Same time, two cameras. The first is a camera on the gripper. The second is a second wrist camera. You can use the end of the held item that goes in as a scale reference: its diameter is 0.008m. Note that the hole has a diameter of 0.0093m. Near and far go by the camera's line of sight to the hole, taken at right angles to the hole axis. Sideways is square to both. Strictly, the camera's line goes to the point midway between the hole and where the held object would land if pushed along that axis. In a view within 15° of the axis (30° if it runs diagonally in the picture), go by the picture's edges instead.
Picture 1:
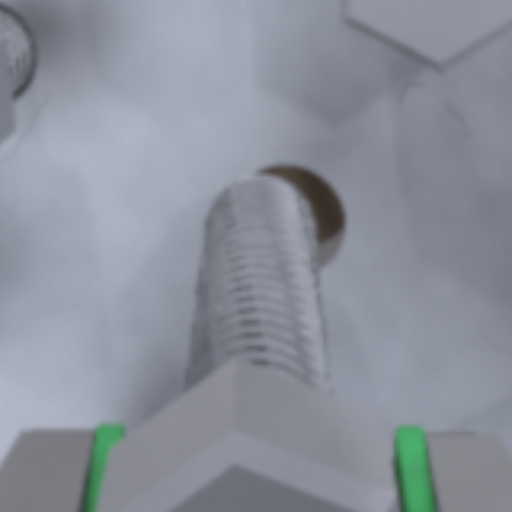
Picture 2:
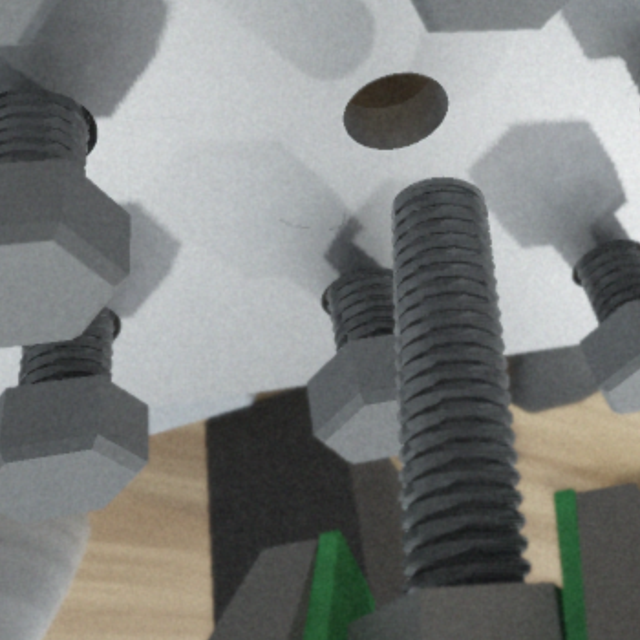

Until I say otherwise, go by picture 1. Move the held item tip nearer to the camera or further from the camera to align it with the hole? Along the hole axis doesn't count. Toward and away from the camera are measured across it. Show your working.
Picture 1: tip at [259, 224], hole at [288, 220]
Picture 2: tip at [438, 204], hole at [396, 112]
Let g be the gap along the axis, d the offset away from picture 1's camera, and s the offset to the right in picture 1
s ≈ -1.9 mm
In picture 1 it looks 1.0 mm out along the axis: 0.43 g + 0.9 d + 0.02 s = 1.0
In picture 2 it looks 8.2 mm out along the axis: 0.72 g - 0.67 d - 0.16 s = 8.2
Solving: g = 8.3 mm, d = -2.8 mm
Answer: further

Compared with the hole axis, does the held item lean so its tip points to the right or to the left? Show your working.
Tip at [259, 224]
20 mm back along its center line: [257, 387]
If it were straight, that would be at [192, 380]
The difference has a component of 63.1 px to the right
At about 18.72 px/mm, that's 63.1 / 18.72 = 3.4 mm
Its rear end leans asin(3.4 / 20) = 10° that way, so its tip points to the left
Answer: left
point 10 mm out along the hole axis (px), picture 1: [266, 279]
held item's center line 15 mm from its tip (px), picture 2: [452, 381]
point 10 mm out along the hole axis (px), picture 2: [422, 202]
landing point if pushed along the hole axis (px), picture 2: [416, 132]
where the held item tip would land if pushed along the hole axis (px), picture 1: [278, 180]

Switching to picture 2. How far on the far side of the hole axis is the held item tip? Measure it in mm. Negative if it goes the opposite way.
+3.1

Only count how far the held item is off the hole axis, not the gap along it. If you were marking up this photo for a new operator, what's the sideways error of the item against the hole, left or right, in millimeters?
Right, 1.2 mm

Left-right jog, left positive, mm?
1.2 mm

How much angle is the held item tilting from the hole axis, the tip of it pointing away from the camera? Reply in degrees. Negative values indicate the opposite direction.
-1
